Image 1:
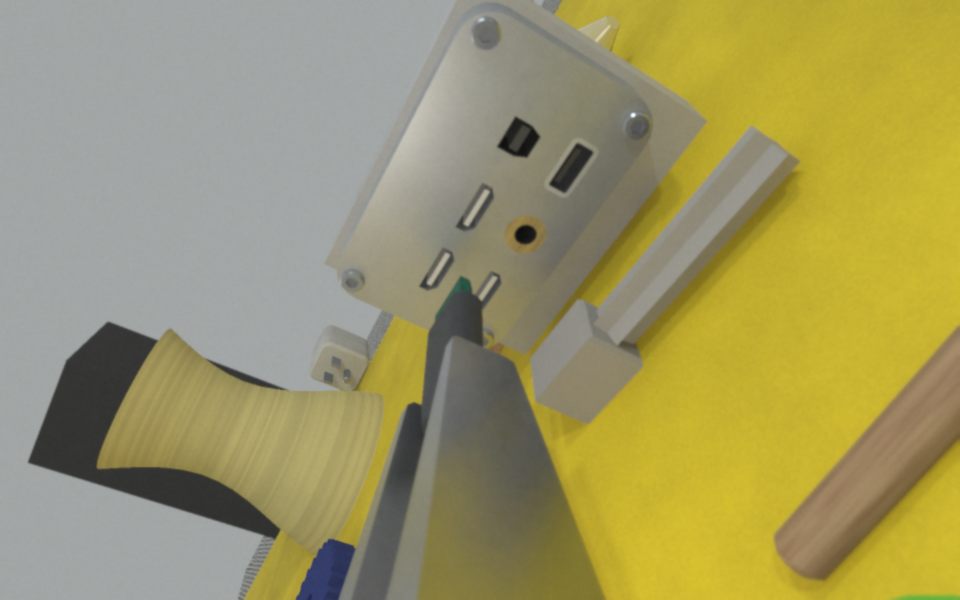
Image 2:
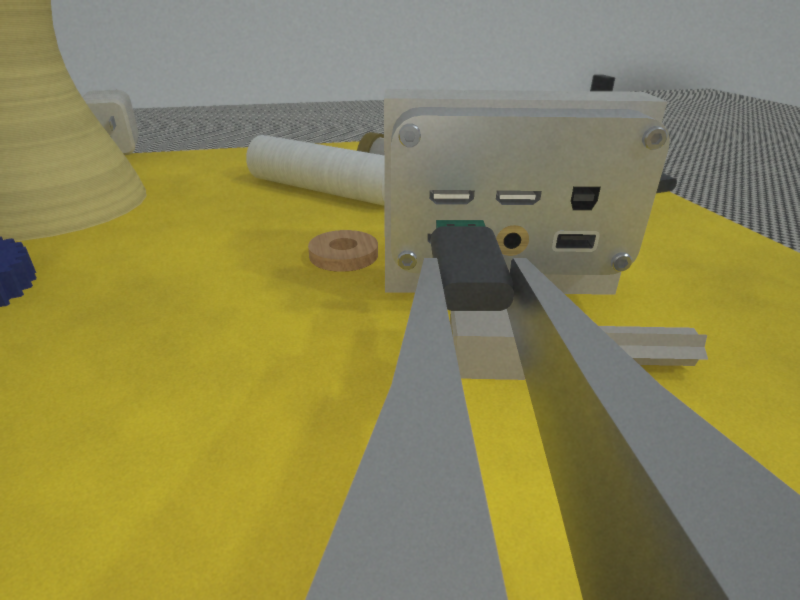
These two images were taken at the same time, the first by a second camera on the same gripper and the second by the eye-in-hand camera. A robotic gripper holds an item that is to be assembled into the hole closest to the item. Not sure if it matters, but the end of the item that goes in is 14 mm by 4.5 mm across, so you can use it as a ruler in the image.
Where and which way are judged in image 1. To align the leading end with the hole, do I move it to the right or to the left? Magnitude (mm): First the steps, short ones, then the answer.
Leading end at [455, 299], hole at [438, 270]
Gap along the axis ≈ 12.2 mm
Pushed straight in, it lands at [456, 274]
Its miss has a component of 18.1 px to the right
Scale that way ≈ 3.68 px/mm
Offset = 18.1 / 3.68 = 4.9 mm
Answer: 4.9 mm left

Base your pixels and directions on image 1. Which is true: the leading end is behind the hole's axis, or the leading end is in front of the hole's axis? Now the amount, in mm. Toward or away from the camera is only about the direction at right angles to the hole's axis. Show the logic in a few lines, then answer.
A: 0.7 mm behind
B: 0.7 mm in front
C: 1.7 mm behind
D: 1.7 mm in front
Image 1: leading end at [455, 299], hole at [438, 270]
Image 2: leading end at [459, 226], hole at [451, 197]
Let g be the gap along the axis, d the offset away from image 1's camera, and s the offset to the right in image 1
s ≈ 4.9 mm
In image 1 it looks 6.8 mm out along the axis: 0.52 g + 0.85 d - 0.02 s = 6.8
In image 2 it looks 0.0 mm across the axis (right is positive): -0.99 d + 0.14 s = 0.0
Solving: g = 12.1 mm, d = 0.7 mm
Answer: A

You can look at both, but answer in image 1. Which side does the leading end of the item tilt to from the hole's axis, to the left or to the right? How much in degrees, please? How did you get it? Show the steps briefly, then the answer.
Leading end at [455, 299]
10 mm back along its center line: [454, 321]
If it were straight, that would be at [454, 321]
The difference has a component of 0.0 px to the left
At about 4.11 px/mm, that's 0.0 / 4.11 = 0.0 mm
Its back end leans asin(0.0 / 10) = 0° that way
Answer: 0 degrees

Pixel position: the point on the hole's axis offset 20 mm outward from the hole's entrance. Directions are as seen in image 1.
[434, 313]

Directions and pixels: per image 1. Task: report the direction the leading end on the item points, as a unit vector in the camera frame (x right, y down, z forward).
[-0.01, -0.56, 0.83]

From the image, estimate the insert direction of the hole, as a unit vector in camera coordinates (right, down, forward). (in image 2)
[0.00, -0.52, 0.85]

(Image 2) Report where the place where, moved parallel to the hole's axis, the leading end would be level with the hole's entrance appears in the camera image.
[455, 211]
